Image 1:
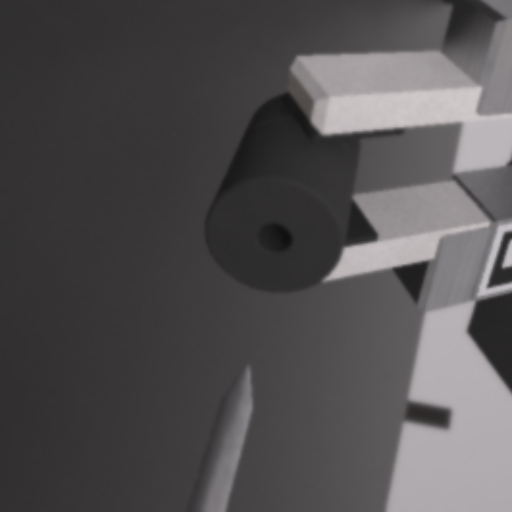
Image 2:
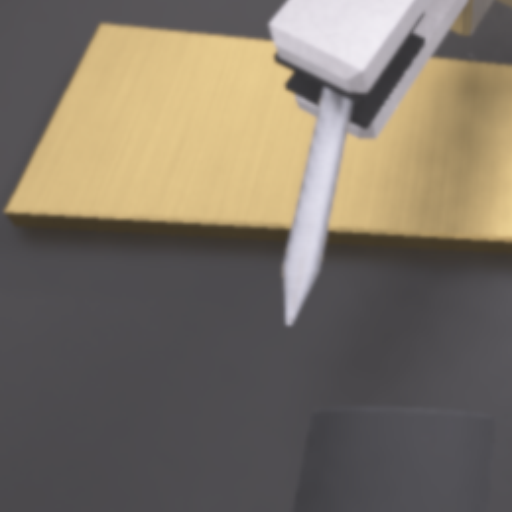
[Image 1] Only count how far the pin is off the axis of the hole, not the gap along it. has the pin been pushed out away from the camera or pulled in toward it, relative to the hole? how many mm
pushed out away from the camera, 13 mm
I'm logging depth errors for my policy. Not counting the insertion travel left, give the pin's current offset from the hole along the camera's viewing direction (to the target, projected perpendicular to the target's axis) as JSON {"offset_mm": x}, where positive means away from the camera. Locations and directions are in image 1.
{"offset_mm": 13}
